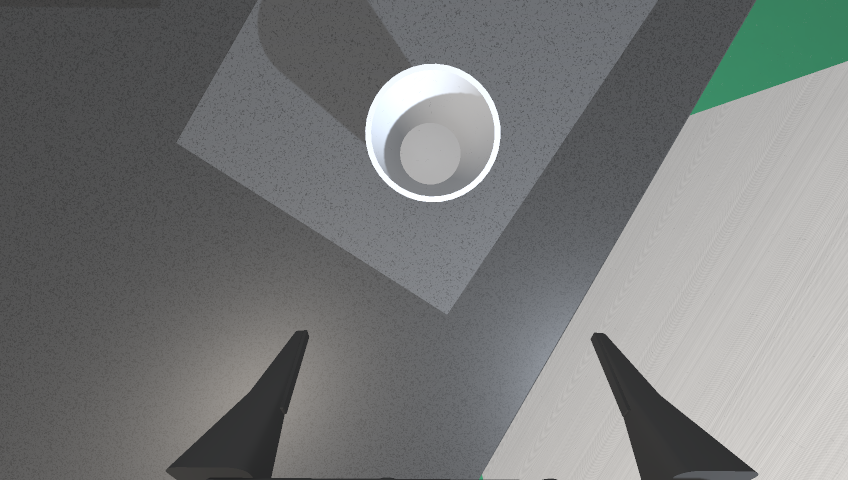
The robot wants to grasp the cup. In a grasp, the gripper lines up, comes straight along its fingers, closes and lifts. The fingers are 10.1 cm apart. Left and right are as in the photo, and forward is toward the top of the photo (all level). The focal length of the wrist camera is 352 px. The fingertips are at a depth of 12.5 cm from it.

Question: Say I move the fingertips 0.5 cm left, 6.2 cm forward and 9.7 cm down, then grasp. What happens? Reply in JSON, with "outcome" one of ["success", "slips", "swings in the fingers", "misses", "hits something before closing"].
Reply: {"outcome": "slips"}

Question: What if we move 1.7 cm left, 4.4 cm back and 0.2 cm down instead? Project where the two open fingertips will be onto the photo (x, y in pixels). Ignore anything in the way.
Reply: (269, 444) and (538, 446)

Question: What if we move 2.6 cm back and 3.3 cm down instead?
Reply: (333, 362) and (554, 364)

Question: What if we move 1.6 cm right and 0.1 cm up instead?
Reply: (354, 334) and (639, 336)

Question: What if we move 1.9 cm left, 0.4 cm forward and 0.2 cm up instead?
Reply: (251, 324) and (539, 326)

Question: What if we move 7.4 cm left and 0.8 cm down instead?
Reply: (119, 325) and (386, 327)

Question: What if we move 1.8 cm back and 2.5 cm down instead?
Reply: (328, 353) and (562, 355)
